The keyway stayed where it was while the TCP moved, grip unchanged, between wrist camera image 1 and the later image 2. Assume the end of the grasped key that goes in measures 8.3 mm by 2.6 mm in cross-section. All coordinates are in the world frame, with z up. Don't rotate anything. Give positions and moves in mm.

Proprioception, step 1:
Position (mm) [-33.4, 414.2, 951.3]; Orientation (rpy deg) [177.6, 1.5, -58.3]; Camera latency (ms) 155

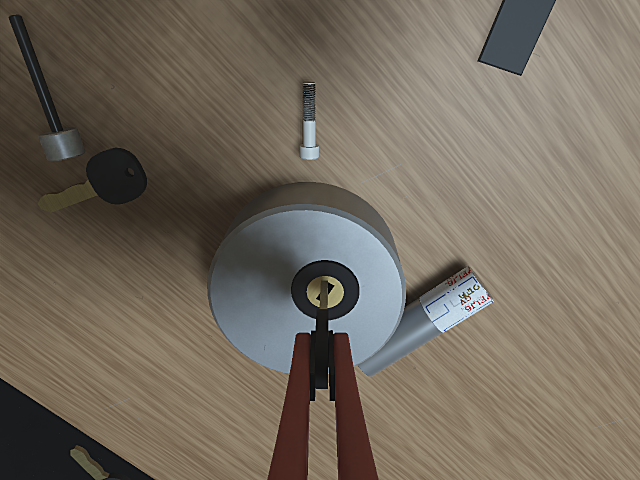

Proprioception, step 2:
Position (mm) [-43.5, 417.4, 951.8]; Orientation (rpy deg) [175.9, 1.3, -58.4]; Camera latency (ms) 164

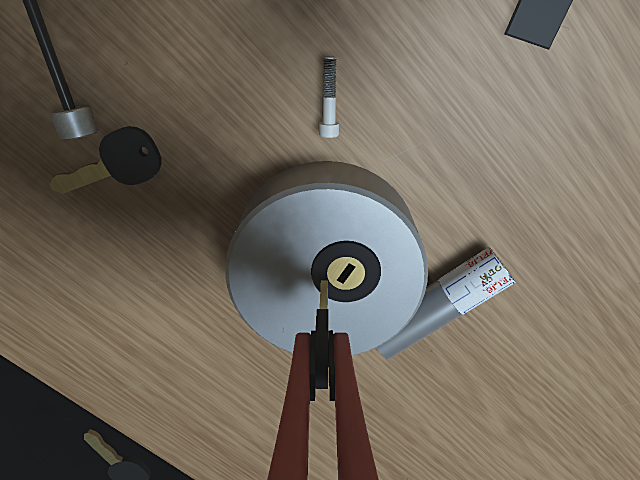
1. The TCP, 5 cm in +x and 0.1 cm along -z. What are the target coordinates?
[6.5, 417.4, 950.8]
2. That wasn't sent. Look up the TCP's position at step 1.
[-33.4, 414.2, 951.3]
